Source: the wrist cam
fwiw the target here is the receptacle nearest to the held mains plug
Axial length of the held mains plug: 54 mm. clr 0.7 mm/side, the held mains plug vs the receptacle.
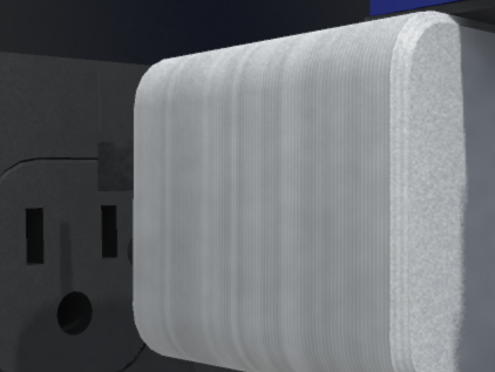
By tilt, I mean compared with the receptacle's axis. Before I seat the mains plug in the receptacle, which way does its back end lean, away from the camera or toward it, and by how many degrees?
Toward the camera, by 2 degrees.
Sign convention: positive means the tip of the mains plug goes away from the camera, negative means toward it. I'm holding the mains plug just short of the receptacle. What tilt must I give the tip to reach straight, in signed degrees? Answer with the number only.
-2
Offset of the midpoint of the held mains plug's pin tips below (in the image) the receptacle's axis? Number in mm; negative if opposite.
-9.1
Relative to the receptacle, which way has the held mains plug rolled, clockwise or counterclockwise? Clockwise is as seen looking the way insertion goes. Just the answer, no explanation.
Clockwise
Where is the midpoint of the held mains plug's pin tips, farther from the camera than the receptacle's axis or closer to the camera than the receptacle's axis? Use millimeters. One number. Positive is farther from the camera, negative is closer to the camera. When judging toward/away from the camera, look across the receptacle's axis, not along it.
3.2
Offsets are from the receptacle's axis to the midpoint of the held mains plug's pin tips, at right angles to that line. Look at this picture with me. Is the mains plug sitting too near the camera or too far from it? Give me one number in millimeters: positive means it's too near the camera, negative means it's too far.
-3.2 mm
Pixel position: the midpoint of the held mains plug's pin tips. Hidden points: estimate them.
(139, 207)
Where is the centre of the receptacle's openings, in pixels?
(74, 270)
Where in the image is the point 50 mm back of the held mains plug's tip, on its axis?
(468, 208)
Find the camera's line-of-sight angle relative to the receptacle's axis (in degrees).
36°
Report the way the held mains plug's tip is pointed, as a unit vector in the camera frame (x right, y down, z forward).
[-0.64, 0.01, 0.77]
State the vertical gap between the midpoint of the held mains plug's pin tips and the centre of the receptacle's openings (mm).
9.6 mm
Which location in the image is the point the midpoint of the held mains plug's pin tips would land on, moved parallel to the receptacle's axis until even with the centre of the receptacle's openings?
(95, 206)
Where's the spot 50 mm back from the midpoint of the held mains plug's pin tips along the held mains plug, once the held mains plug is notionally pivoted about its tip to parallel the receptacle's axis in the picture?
(479, 209)
